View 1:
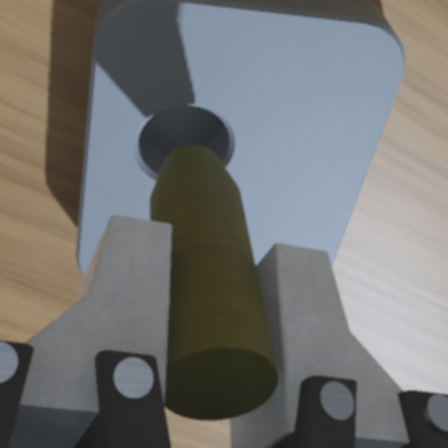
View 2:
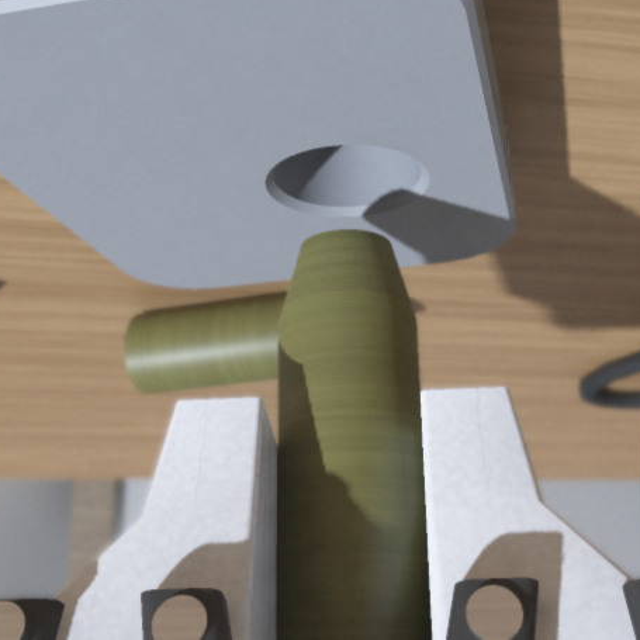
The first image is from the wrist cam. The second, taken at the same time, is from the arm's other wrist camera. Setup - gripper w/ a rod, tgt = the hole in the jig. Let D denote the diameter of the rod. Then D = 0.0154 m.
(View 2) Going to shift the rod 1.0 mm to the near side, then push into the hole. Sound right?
Yes. It's already straight, so go ahead.
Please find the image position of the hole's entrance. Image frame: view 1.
(184, 146)
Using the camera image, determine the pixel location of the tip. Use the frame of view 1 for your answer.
(191, 168)
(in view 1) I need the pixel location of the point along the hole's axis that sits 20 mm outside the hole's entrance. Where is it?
(192, 219)
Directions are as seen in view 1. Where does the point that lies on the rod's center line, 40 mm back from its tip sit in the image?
(214, 359)
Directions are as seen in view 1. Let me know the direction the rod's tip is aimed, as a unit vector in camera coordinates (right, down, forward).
[-0.10, -0.58, 0.81]
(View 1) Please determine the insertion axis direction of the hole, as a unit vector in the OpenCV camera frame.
[-0.10, -0.57, 0.81]
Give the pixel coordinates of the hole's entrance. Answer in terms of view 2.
(347, 183)
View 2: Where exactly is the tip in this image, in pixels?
(346, 247)
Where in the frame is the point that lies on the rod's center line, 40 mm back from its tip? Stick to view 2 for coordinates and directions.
(354, 618)
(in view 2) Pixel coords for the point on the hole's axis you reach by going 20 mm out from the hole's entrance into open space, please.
(352, 348)
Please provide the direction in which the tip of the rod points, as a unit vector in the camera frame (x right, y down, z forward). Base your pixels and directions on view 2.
[-0.03, -0.92, 0.38]
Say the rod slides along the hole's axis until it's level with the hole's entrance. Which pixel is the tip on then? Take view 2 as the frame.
(344, 187)
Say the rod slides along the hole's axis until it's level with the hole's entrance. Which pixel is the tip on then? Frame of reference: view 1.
(188, 143)
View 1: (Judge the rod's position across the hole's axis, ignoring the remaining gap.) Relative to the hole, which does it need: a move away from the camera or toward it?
away
